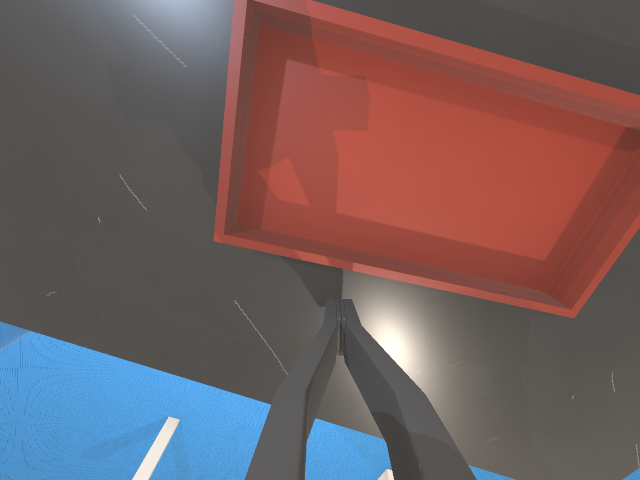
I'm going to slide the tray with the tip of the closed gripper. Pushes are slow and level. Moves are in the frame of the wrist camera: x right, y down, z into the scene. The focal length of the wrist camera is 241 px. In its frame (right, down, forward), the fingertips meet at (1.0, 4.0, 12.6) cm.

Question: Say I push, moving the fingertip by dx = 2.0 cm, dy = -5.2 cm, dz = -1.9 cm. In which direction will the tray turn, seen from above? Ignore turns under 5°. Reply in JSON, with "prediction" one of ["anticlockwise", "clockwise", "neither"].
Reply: {"prediction": "clockwise"}
